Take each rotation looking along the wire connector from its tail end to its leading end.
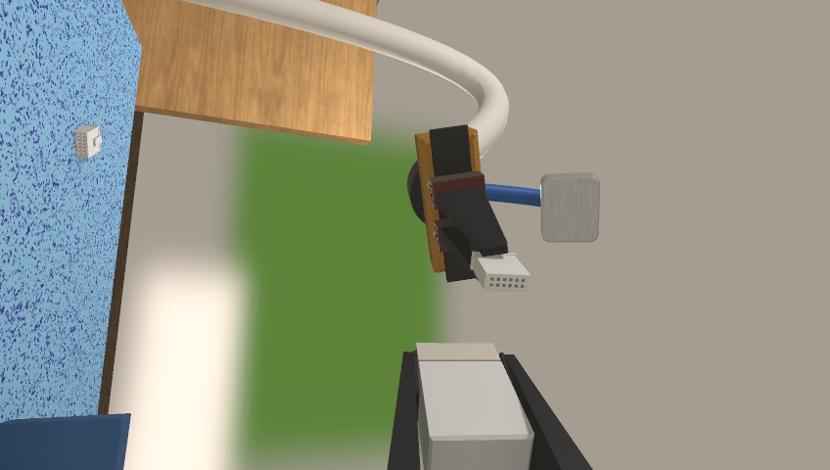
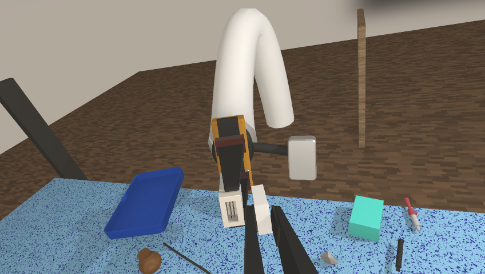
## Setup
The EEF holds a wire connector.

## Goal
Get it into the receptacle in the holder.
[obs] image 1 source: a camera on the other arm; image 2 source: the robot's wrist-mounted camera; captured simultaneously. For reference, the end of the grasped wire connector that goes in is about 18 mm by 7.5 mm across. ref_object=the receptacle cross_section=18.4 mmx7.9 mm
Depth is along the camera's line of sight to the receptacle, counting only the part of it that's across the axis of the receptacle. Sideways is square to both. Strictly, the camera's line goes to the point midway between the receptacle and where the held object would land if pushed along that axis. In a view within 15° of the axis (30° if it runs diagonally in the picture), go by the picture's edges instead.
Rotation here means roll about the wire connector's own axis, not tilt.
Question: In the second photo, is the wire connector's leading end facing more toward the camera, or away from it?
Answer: away
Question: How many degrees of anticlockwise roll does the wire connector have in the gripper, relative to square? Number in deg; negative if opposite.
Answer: 12
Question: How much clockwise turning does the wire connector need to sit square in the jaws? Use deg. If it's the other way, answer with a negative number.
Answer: 12
